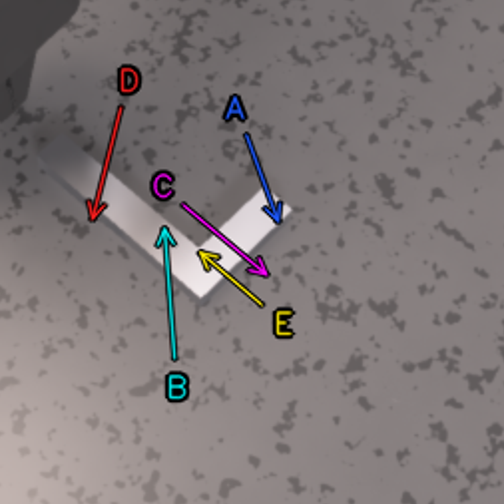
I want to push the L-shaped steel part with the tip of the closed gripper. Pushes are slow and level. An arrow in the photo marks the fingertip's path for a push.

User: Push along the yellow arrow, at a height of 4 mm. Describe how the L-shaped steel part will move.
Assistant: It slides along with almost no turn.
